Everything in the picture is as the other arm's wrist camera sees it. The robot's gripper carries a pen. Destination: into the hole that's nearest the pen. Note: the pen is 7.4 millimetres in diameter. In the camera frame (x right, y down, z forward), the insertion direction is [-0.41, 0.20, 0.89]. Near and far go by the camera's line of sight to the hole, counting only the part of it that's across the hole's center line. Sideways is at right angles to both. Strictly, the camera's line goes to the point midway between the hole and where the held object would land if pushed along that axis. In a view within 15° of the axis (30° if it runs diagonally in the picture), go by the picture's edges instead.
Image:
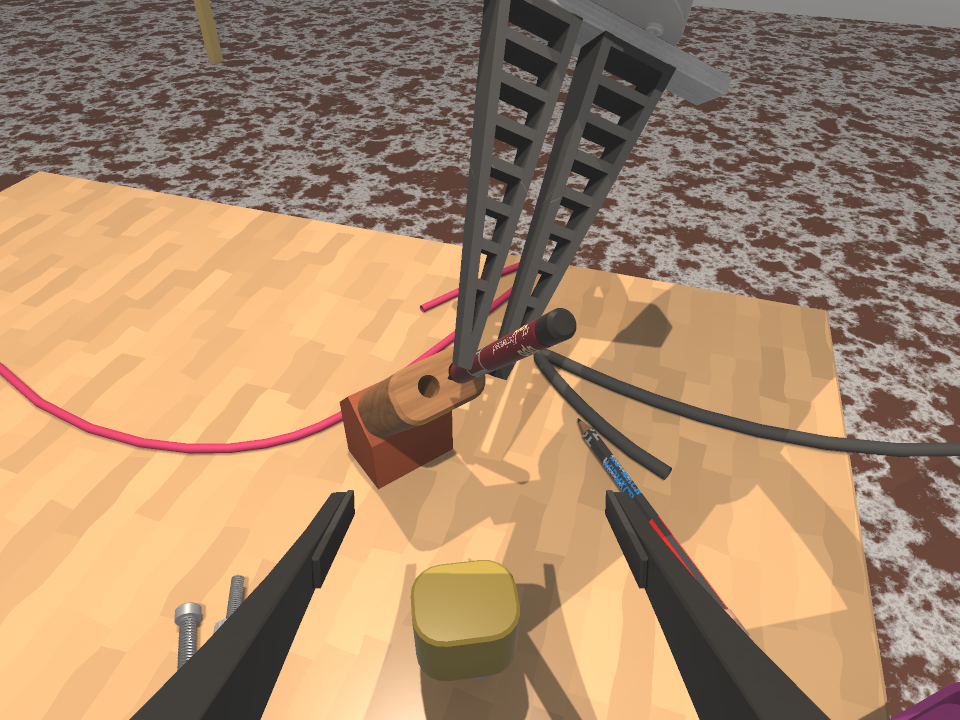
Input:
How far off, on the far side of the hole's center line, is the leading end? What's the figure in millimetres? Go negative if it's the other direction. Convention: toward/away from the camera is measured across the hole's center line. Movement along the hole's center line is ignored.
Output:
-0.3
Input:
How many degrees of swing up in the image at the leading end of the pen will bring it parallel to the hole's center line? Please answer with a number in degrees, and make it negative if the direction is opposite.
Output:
0
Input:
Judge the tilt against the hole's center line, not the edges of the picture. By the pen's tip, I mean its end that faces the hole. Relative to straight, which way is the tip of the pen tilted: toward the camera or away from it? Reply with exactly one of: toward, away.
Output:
away
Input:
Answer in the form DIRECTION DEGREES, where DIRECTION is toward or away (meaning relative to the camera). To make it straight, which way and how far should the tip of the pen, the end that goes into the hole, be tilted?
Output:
toward 4
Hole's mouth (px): [428, 386]
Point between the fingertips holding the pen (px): [479, 372]
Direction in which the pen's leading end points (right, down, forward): [-0.34, 0.17, 0.92]
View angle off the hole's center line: 22 deg
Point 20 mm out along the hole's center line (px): [448, 376]
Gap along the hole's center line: 20.3 mm
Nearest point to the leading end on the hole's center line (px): [448, 376]
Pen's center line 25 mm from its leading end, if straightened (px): [478, 364]
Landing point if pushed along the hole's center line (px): [428, 387]
